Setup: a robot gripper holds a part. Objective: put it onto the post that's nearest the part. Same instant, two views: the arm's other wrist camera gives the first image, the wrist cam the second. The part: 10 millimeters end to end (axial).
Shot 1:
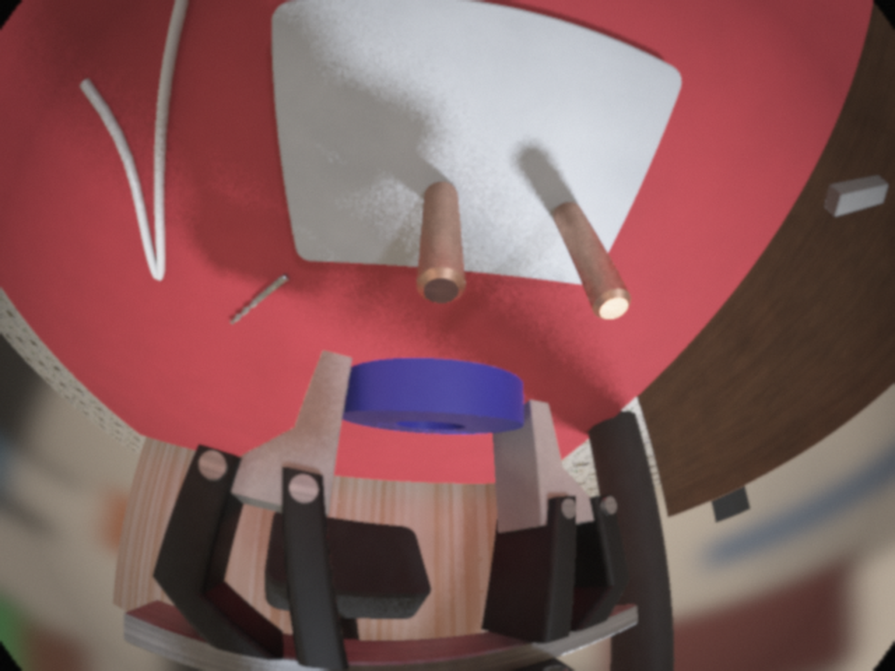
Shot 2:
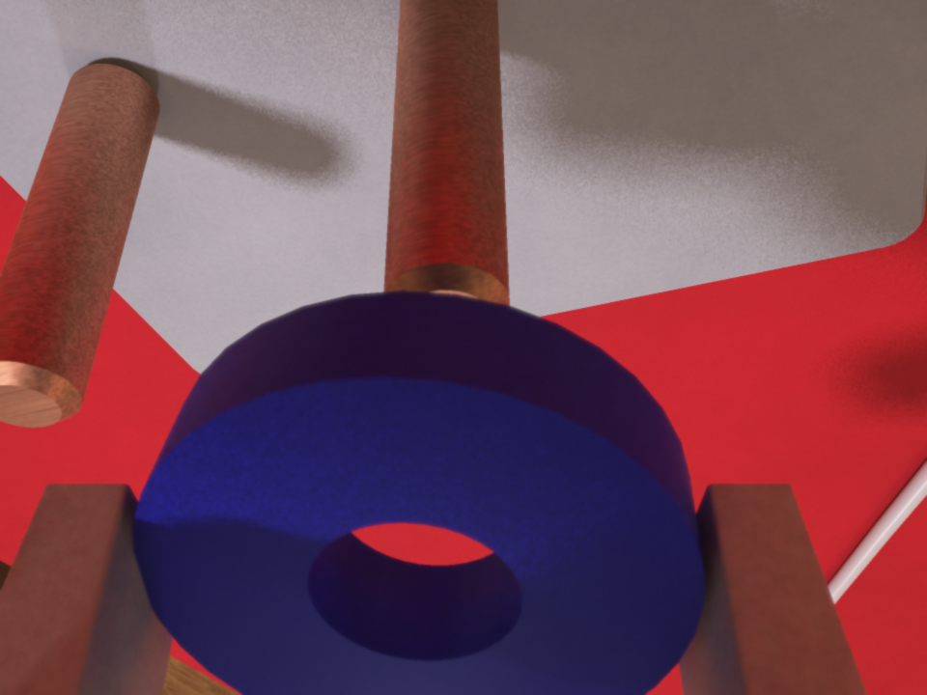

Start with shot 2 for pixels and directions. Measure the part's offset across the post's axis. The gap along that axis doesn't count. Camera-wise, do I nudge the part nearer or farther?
farther
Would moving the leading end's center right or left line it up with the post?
Right
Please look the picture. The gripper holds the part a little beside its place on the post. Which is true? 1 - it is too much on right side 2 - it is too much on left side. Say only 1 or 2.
2
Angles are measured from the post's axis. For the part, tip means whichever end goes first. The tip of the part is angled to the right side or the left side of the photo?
It is angled to the right side.
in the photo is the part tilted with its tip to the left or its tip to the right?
right
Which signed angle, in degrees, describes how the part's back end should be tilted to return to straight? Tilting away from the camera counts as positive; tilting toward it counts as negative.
+17°
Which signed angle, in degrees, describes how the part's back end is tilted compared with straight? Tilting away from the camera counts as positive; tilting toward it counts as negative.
-17°
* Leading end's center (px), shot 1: [432, 385]
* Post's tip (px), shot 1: [441, 291]
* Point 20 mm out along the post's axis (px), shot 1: [441, 349]
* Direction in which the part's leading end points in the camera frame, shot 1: [0.04, -0.93, 0.37]
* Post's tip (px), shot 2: [446, 319]
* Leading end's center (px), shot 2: [428, 501]
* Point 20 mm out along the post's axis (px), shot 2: [445, 485]
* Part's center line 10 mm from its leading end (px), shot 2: [414, 596]
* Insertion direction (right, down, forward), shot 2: [0.00, -0.82, 0.58]
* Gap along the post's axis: 2.55 cm
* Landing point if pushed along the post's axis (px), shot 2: [432, 273]
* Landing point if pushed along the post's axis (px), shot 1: [433, 309]
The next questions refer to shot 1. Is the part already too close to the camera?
No
